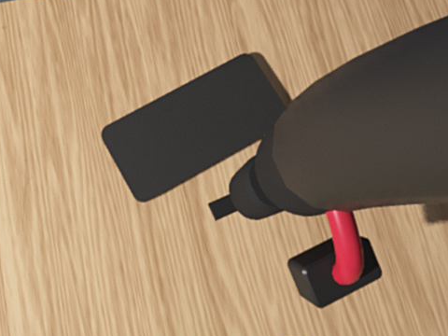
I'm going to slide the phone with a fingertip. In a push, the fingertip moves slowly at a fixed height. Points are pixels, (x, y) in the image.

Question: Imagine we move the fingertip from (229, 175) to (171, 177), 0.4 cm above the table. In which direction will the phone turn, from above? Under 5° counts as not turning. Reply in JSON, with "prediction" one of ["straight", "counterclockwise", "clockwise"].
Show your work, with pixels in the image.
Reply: In the image, it goes mostly left.
The center of mass is at (195, 125).
The push's line passes below the center of mass.
Pushing left, below the center of mass, turns it clockwise.
Answer: {"prediction": "clockwise"}
